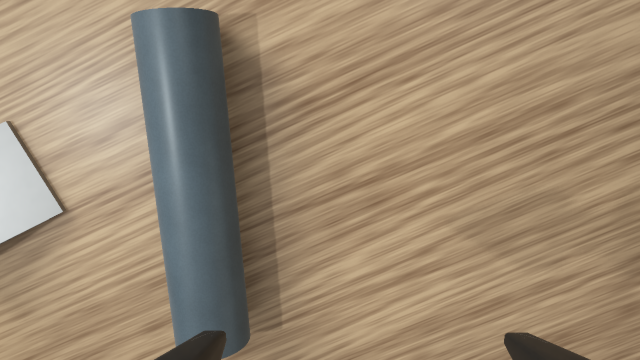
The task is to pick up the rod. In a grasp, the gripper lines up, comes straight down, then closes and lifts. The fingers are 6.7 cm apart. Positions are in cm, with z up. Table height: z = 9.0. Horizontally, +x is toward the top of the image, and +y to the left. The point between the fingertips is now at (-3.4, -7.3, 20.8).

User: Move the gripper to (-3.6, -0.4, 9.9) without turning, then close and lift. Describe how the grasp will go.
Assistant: It's held firmly, and lifts cleanly.
